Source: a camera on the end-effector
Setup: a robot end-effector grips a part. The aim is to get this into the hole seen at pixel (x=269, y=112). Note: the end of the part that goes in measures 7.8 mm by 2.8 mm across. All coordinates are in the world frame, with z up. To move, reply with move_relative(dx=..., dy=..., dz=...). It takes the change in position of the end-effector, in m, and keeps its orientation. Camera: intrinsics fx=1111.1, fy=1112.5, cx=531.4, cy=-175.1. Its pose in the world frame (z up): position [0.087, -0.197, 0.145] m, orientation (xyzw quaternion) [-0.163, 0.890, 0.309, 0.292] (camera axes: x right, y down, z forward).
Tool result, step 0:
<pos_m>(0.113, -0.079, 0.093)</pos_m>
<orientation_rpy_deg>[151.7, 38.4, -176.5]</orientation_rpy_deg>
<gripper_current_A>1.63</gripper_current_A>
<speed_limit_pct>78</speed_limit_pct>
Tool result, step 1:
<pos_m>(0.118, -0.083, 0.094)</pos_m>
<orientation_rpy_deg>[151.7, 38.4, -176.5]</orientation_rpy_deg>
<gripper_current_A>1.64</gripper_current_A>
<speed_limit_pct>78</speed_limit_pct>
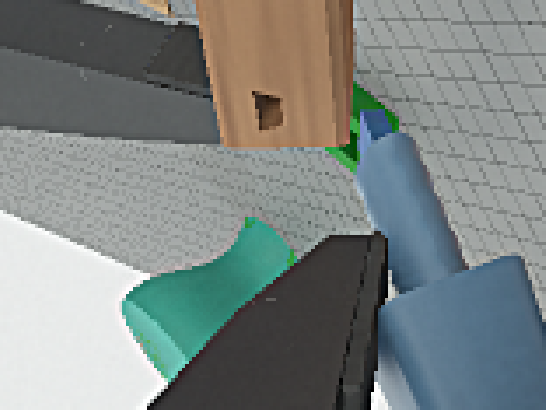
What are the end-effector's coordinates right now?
(0.118, -0.083, 0.094)
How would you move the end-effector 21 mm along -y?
move_relative(dx=0.000, dy=-0.021, dz=0.000)
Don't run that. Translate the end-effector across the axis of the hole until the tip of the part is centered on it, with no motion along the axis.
move_relative(dx=0.009, dy=0.004, dz=0.008)
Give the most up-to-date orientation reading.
[151.7, 38.4, -176.5]
